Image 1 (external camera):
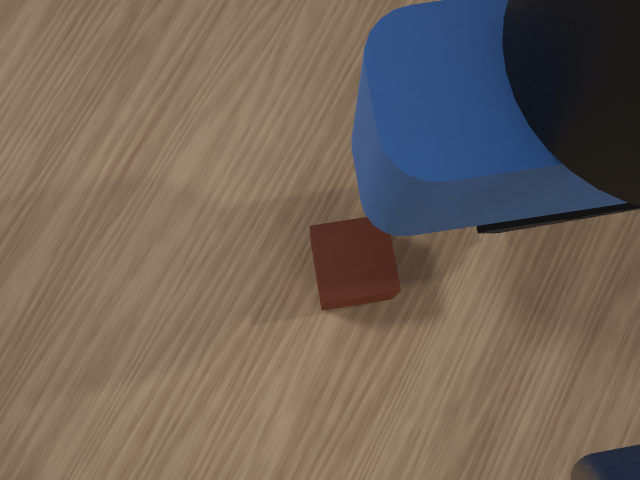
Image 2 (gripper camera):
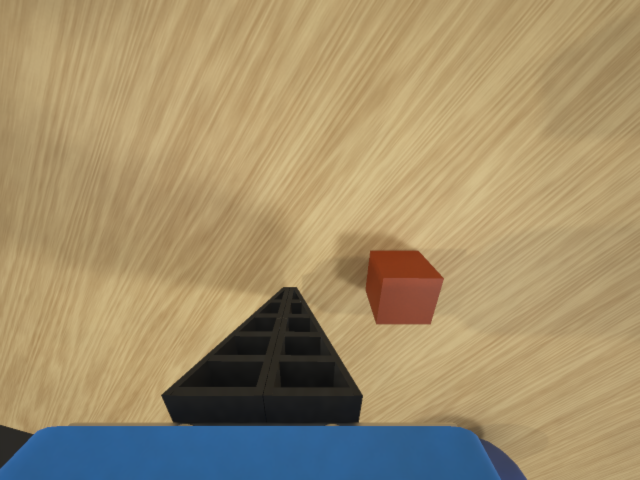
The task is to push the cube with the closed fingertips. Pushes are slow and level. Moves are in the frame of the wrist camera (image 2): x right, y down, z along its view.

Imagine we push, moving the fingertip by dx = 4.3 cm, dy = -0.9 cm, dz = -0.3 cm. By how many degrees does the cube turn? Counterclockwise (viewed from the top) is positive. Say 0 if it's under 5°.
0
